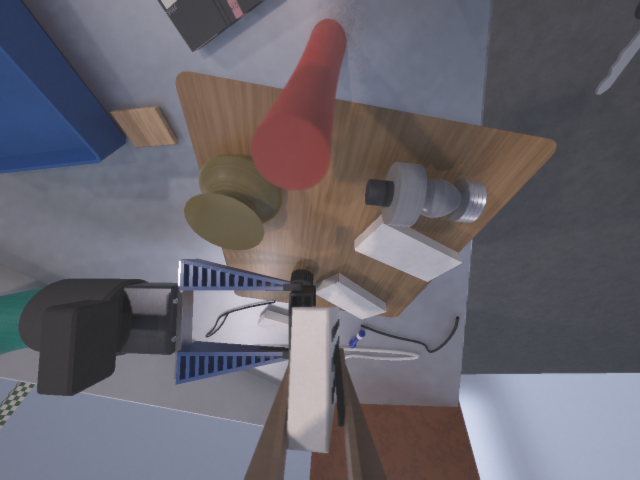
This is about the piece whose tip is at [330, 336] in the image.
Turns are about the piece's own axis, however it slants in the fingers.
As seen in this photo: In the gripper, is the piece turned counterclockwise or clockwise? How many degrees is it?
clockwise, 1 deg
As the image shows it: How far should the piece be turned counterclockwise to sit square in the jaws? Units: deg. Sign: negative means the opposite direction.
1
